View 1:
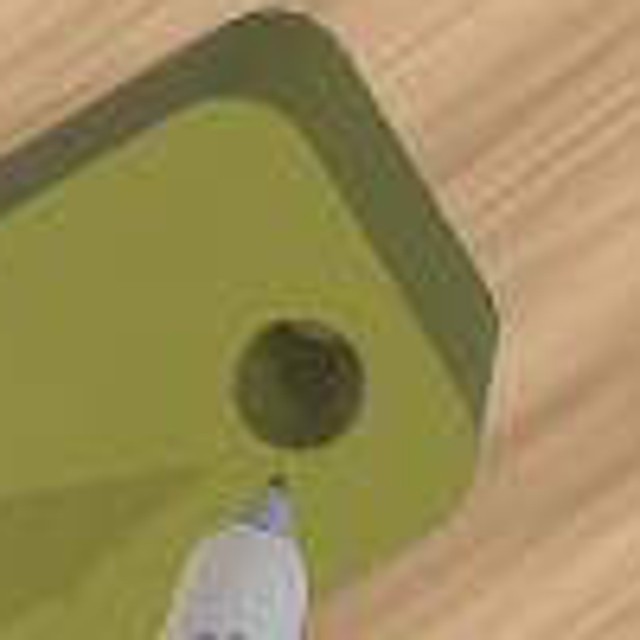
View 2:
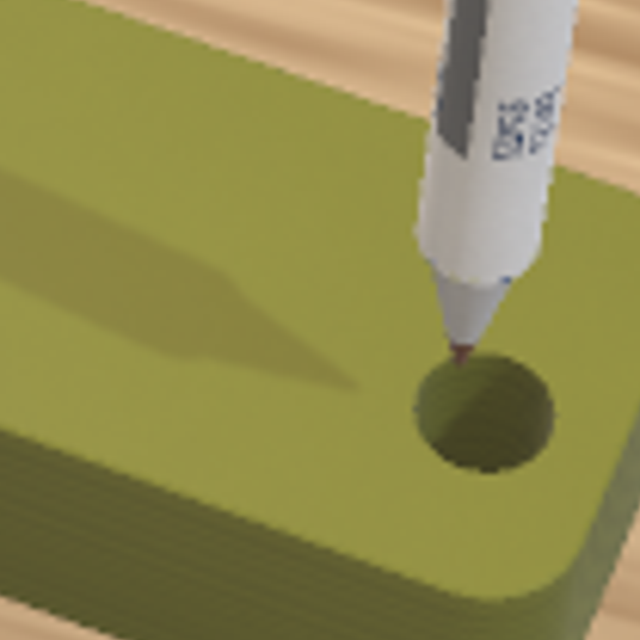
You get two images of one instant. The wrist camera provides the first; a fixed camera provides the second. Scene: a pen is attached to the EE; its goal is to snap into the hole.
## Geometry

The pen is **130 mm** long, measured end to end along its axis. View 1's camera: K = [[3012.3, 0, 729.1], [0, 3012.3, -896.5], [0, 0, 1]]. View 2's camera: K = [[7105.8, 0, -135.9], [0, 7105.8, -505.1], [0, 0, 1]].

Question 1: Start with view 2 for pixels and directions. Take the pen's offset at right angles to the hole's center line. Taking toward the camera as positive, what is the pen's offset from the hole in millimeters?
2.0 mm

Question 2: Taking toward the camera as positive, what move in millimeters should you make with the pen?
-2.0 mm

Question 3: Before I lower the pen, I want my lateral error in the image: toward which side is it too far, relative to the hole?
The left.
